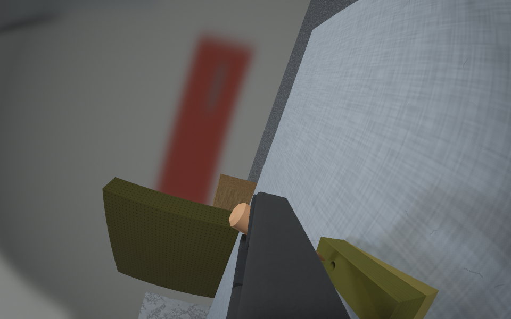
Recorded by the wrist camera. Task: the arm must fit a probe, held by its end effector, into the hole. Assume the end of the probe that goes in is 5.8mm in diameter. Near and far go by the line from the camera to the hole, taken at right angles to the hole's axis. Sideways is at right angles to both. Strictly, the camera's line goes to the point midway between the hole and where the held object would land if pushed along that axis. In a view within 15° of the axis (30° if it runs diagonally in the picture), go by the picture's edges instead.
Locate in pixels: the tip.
(324, 260)
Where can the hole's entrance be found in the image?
(332, 266)
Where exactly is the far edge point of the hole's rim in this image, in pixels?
(329, 266)
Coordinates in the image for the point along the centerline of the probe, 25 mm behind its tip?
(296, 246)
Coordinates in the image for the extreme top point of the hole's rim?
(332, 261)
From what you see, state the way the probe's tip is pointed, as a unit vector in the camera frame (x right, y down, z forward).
[0.80, 0.56, 0.21]
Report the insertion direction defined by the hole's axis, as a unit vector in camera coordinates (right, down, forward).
[0.96, 0.26, 0.06]
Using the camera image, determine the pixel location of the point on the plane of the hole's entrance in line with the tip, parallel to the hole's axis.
(327, 260)
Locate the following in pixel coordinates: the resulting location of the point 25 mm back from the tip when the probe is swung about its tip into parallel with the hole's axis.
(287, 255)
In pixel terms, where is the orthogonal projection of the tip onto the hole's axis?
(329, 266)
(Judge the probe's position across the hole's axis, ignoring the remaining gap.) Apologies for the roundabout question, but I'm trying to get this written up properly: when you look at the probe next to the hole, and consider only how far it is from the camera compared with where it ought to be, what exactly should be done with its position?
Move it closer to the camera
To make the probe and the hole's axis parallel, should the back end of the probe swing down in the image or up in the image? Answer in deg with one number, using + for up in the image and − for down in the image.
-13
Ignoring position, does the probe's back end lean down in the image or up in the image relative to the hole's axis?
up
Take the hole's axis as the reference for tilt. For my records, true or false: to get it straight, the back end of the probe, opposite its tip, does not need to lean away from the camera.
False
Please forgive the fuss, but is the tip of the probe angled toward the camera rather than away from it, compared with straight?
No
